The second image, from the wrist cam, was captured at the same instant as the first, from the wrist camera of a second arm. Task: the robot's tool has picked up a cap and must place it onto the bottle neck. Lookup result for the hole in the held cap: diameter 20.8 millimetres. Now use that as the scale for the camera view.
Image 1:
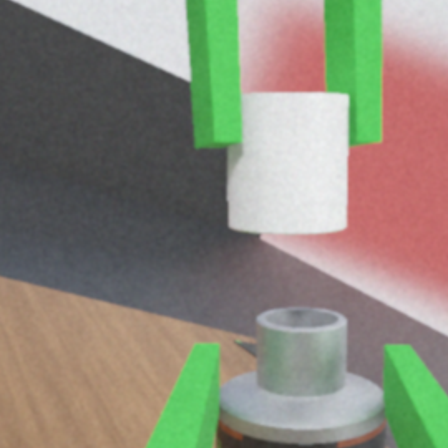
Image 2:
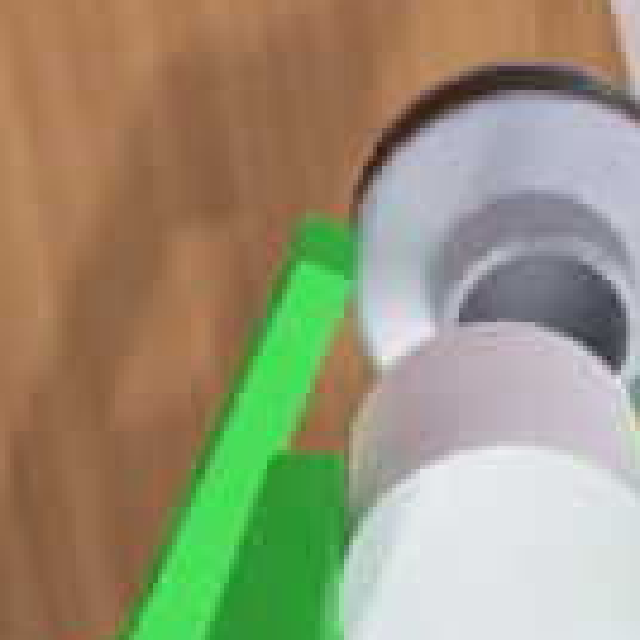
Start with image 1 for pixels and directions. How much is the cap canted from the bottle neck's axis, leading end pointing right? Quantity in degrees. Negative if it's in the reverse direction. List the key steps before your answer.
Leading end at (287, 226)
20 mm back along its center line: (287, 130)
If it were straight, that would be at (287, 130)
The difference has a component of 0.1 px left
At about 4.86 px/mm, that's 0.1 / 4.86 = 0.0 mm
Its rear end leans asin(0.0 / 20) = 0° that way
=> 0

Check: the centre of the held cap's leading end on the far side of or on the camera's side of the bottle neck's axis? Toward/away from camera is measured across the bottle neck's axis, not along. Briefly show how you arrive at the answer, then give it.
Image 1: leading end at (287, 226), bottle neck at (301, 318)
Image 2: leading end at (496, 456), bottle neck at (542, 335)
Let g be the gap along the axis, d the offset away from image 1's camera, and s the offset to the right in image 1
s ≈ -3.3 mm
In image 1 it looks 19.0 mm out along the axis: 0.97 g + 0.25 d = 19.0
In image 2 it looks 9.5 mm out along the axis: 0.34 g - 0.79 d + 0.51 s = 9.5
Solving: g = 20.9 mm, d = -5.2 mm
=> Camera's side

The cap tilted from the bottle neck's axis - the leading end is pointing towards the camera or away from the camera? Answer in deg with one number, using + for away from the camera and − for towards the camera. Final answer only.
0

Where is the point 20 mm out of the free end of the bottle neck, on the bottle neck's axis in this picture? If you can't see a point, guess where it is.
(302, 227)

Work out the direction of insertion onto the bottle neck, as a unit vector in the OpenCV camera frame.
[0.00, 0.99, 0.14]

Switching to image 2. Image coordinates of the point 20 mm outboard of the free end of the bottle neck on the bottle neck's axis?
(555, 415)

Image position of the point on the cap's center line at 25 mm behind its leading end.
(508, 590)

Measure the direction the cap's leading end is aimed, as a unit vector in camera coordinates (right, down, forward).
[-0.03, -0.30, 0.95]

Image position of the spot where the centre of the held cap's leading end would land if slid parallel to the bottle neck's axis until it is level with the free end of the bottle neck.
(488, 368)

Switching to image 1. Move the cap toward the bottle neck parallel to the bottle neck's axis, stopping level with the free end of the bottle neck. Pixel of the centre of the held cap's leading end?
(286, 323)
